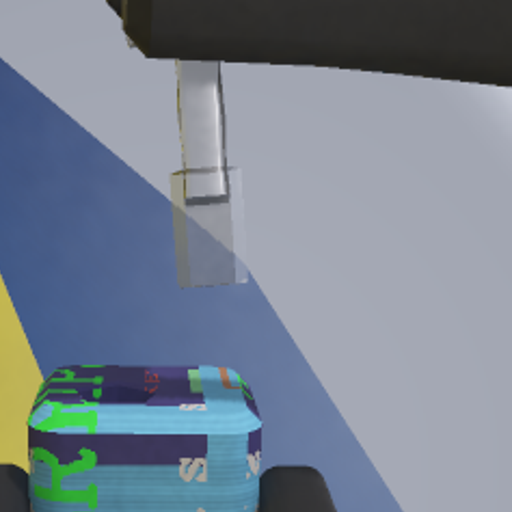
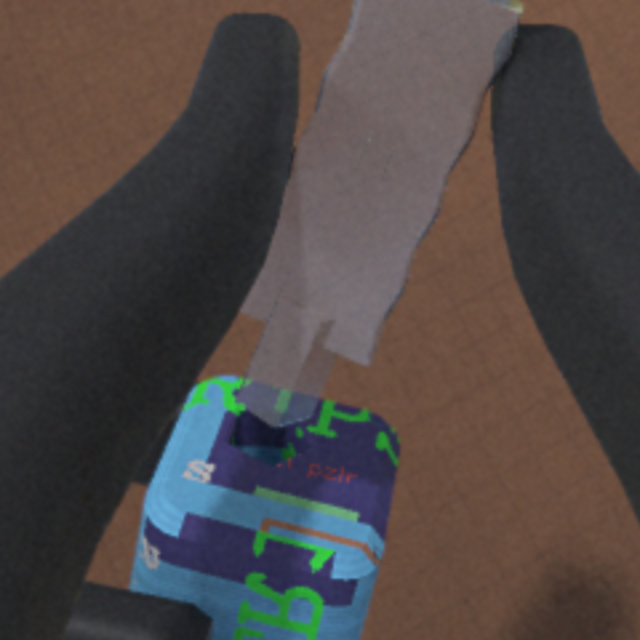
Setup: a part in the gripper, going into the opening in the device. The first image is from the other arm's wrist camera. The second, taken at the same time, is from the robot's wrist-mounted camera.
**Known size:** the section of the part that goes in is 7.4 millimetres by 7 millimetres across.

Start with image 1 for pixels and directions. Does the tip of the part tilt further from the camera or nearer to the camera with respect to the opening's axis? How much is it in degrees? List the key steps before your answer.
If it were straight, the part would be seen about 80° from end-on
It's seen about 89° from end-on
Its tail end leans 89 - 80 = 9° further from the camera, so its tip points nearer to the camera
Answer: nearer, 9°
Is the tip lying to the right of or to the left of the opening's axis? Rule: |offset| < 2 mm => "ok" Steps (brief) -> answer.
Tip at [213, 285], opening at [116, 392]
Gap along the axis ≈ 11.5 mm
Pushed straight in, it lands at [210, 392]
Its miss has a component of 93.1 px to the right
Scale that way ≈ 9.31 px/mm
Offset = 93.1 / 9.31 = 10.0 mm
Answer: right
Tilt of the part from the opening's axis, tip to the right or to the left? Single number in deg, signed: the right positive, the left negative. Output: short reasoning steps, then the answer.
Tip at [213, 285]
10 mm back along its center line: [206, 186]
If it were straight, that would be at [216, 186]
The difference has a component of 9.2 px to the left
At about 9.83 px/mm, that's 9.2 / 9.83 = 0.9 mm
Its tail end leans asin(0.9 / 10) = 5° that way, so its tip points to the right
Answer: +5
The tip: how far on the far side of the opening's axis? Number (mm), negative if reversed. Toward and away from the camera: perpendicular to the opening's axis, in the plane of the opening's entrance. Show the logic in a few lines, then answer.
Image 1: tip at [213, 285], opening at [116, 392]
Image 2: tip at [271, 402], opening at [269, 432]
Let g be the gap along the axis, d the offset away from image 1's camera, and s the offset to the right in image 1
s ≈ 10.0 mm
In image 1 it looks 11.1 mm out along the axis: 0.96 g + 0.26 d - 0.01 s = 11.1
In image 2 it looks -0.4 mm across the axis (right is positive): 1.0 d - 0.08 s = -0.4
Solving: g = 11.6 mm, d = 0.4 mm
Answer: +0.4
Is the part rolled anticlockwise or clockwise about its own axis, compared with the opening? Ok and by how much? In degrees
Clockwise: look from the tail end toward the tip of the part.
clockwise, 2°
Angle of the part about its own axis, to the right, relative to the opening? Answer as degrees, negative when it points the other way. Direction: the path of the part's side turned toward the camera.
-2
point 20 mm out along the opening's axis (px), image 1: [116, 200]
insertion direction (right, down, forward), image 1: [-0.02, 0.94, 0.33]
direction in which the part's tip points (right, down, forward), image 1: [0.08, 0.98, 0.18]
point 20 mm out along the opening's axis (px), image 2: [305, 267]
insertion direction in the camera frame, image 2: [-0.21, 0.91, 0.37]
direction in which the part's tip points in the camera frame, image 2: [-0.37, 0.89, 0.28]
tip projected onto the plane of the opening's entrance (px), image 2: [250, 500]
